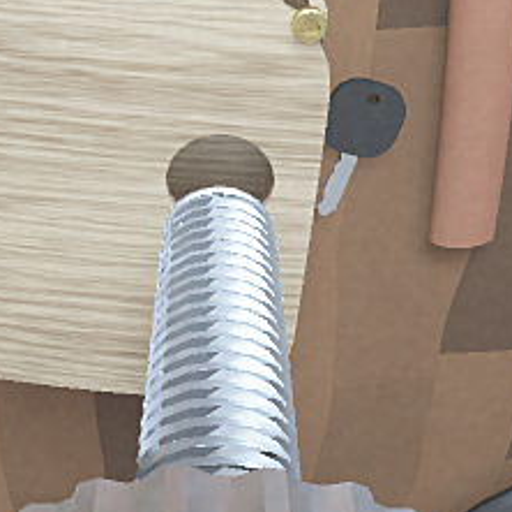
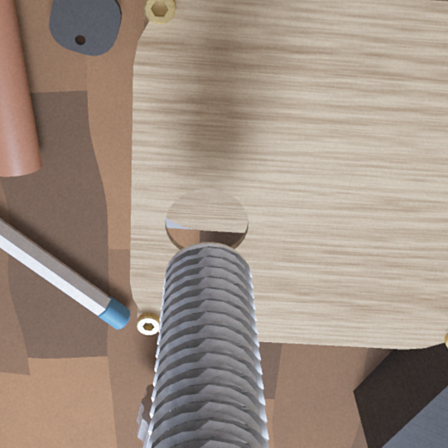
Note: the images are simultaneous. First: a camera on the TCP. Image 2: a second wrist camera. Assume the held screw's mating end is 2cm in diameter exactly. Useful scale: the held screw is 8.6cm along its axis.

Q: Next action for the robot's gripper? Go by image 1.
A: Shift the held screw 0.6 mm farther from the camera. Then slide it straight in.
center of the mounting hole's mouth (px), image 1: (220, 182)
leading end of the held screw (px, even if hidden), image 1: (218, 231)
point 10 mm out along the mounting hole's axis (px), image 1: (220, 209)
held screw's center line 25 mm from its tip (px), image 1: (218, 322)
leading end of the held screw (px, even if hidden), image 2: (207, 274)
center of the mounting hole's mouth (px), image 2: (206, 224)
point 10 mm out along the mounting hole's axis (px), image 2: (206, 249)
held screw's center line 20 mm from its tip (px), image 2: (207, 343)
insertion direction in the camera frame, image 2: [0.00, -0.45, 0.90]
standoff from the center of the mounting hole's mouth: 18.4 mm
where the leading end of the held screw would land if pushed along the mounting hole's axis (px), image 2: (207, 226)
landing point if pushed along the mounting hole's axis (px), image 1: (218, 179)
